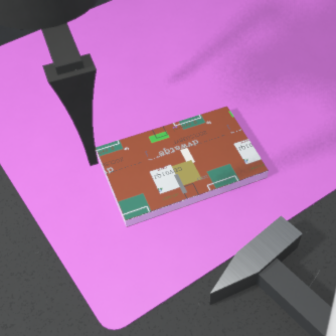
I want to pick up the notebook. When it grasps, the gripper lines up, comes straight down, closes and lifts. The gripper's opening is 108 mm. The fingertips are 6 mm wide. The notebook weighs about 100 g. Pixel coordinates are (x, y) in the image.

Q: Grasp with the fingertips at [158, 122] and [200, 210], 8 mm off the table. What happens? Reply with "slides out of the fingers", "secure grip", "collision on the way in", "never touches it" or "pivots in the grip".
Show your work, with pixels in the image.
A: Way in: clear.
The fingers overlap it by 4 mm from their tips.
Width at the pads: 85 mm
Once gripped, the pads press on it head-on.
Weight: about 100 g
Center of mass: [180, 162], 4 mm horizontally from the middle of where it's gripped
The pads can hold that.
Answer: secure grip
